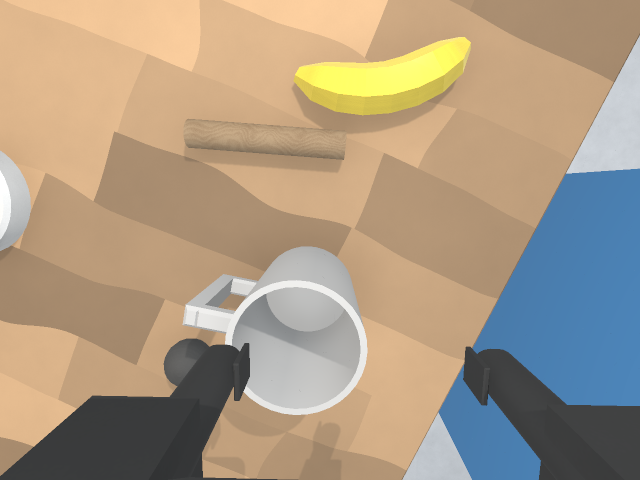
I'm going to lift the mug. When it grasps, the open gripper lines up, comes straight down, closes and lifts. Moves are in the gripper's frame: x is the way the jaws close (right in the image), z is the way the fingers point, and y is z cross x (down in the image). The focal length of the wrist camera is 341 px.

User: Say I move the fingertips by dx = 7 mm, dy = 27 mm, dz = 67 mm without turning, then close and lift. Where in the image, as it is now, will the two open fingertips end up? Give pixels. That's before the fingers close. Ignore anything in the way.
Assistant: (292, 345) and (424, 348)

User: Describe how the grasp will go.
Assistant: It's held firmly, and lifts cleanly.
